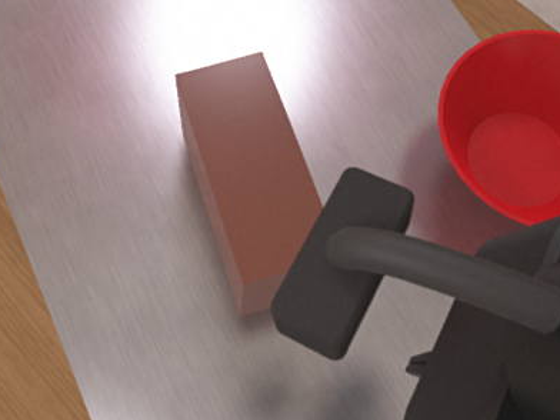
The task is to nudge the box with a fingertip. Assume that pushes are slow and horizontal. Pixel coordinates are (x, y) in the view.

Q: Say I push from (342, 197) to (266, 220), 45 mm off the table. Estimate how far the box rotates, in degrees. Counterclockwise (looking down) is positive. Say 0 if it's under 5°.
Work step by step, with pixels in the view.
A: In the view, it goes mostly left.
The center of mass is at (251, 187).
The push's line passes below the center of mass.
Pushing left, below the center of mass, turns it clockwise.
Answer: -20
